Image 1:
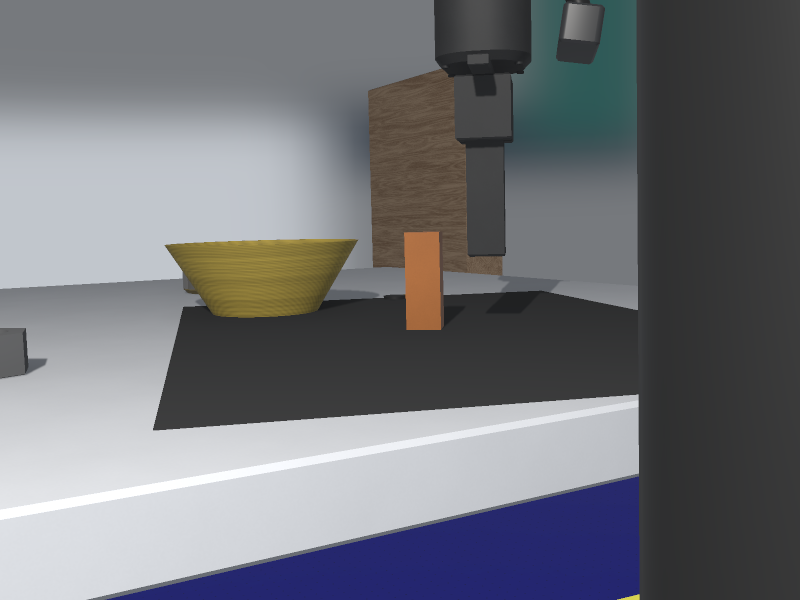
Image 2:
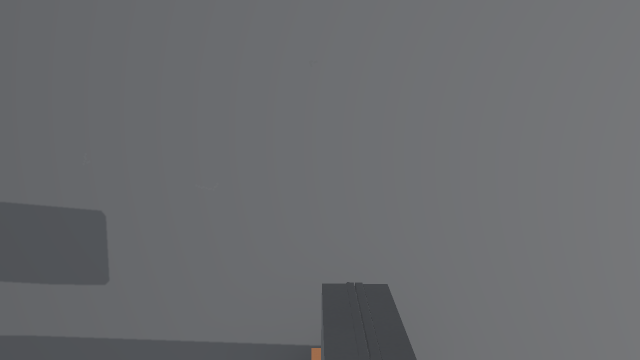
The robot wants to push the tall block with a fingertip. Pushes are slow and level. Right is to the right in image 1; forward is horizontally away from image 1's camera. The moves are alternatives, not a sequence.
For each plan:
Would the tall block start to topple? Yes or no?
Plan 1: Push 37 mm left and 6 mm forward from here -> Yes
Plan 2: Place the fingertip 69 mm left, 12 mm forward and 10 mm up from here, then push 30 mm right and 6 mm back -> Yes
